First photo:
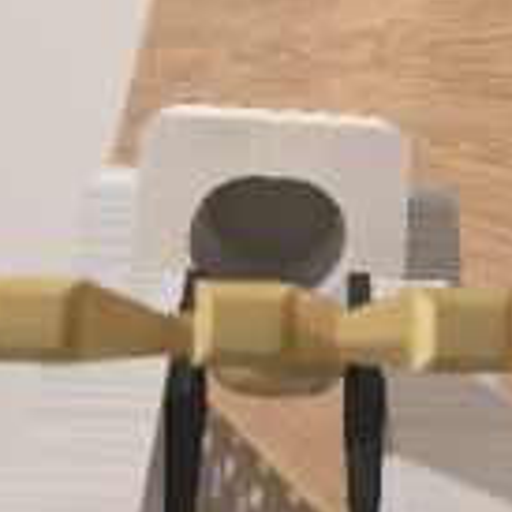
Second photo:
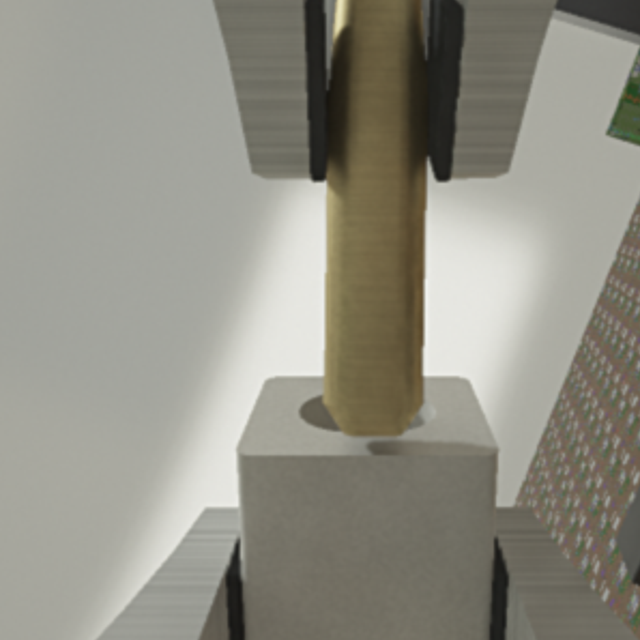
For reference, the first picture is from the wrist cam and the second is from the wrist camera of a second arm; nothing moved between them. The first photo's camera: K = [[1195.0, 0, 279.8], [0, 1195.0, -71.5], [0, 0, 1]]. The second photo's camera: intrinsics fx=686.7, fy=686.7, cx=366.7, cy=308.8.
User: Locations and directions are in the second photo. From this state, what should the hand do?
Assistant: Tilt the held fork handle's rear end 13° closer to the camera, pivoting on its leading end. Turn it 2° clockwise, as seen from its rear end. Shift the held fork handle 12.0 mm farther from the camera. Then slide it straight in.
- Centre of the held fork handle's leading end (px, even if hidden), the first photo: (269, 344)
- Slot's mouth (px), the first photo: (269, 242)
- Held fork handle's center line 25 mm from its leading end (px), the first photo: (273, 343)
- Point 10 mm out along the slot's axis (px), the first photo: (268, 255)
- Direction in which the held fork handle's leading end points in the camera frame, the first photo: [-0.03, 0.33, 0.94]
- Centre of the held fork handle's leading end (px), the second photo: (373, 433)
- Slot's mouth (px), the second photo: (367, 410)
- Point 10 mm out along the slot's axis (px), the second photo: (367, 345)
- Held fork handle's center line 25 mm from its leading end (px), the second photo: (375, 241)
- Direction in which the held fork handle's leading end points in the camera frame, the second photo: [-0.01, 1.00, 0.01]
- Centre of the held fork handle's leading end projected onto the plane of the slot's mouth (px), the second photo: (373, 444)
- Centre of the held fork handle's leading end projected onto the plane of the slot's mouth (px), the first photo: (269, 341)
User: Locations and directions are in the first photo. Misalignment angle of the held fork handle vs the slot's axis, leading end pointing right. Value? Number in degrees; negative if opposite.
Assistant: -2
